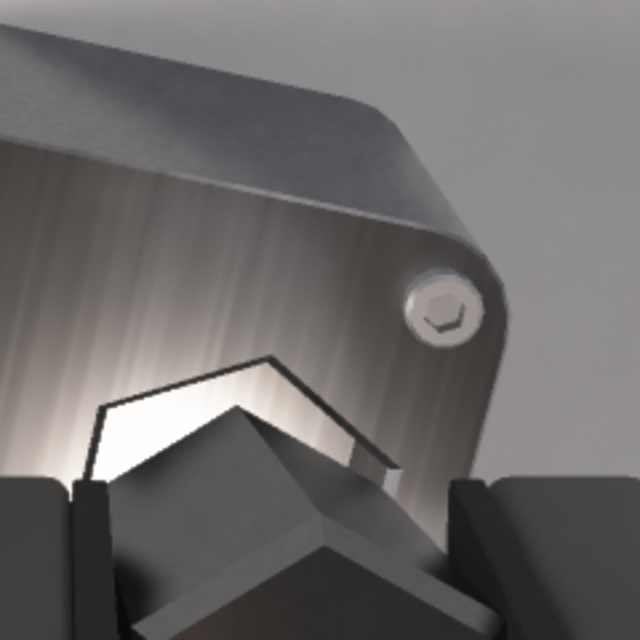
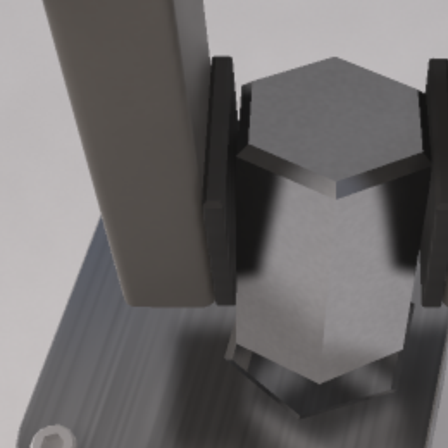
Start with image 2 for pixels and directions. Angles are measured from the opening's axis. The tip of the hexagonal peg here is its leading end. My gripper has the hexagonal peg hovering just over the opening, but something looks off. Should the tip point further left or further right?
Further right.
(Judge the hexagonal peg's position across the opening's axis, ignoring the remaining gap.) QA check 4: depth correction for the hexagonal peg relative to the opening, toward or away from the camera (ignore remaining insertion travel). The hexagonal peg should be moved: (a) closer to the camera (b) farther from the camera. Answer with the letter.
b
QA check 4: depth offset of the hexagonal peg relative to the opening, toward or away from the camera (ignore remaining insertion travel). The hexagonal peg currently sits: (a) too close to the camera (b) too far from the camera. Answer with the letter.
a
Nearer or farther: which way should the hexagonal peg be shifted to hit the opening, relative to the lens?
Farther
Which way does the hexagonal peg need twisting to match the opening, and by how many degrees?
Clockwise, 12°
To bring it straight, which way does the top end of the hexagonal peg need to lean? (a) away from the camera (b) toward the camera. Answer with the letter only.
b
